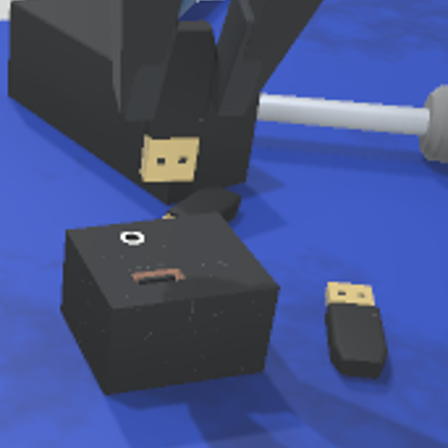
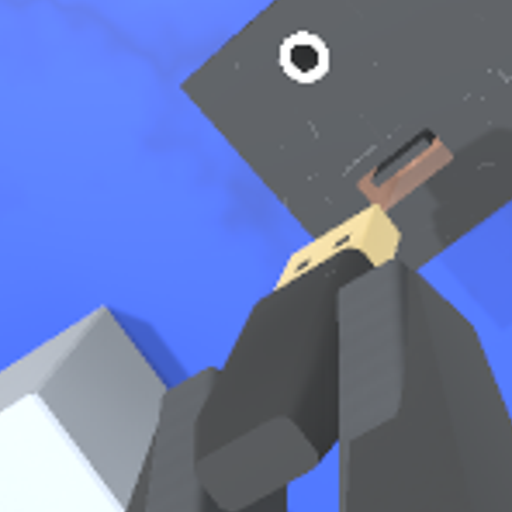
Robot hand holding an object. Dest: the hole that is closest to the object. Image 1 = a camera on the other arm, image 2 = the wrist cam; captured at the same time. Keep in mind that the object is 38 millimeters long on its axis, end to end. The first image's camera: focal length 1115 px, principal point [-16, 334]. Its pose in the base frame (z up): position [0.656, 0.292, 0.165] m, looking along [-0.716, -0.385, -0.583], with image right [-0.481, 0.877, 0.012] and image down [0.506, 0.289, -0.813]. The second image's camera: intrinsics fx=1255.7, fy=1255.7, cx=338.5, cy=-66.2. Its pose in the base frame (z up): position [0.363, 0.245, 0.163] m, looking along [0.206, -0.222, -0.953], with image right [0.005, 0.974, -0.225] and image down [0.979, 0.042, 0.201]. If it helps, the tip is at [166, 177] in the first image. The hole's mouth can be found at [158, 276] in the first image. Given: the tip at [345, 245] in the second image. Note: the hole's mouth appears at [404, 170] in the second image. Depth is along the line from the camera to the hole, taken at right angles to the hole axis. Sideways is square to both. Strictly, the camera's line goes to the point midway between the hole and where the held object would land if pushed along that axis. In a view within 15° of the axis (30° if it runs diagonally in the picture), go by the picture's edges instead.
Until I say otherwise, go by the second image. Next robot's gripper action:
Tilt the object's tail end 2° left, pivoting on its tip. Turn it 6° counterclockwise, as seen from its tail end. Move the object 2 mm right and 1 mm farther from the camera. Then slide it straight in.

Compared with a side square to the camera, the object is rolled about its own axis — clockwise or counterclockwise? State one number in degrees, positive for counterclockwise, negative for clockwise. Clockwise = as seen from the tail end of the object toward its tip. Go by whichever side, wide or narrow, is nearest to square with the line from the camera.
-33
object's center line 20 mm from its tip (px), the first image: [177, 100]
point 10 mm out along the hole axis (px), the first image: [162, 242]
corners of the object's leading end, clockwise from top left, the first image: [139, 173], [188, 171], [193, 180], [144, 182]
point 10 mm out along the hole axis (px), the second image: [389, 202]
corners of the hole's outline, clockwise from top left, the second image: [355, 183], [427, 126], [454, 157], [381, 214]
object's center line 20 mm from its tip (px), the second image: [304, 344]
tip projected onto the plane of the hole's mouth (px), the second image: [391, 154]
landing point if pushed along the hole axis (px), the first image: [155, 270]
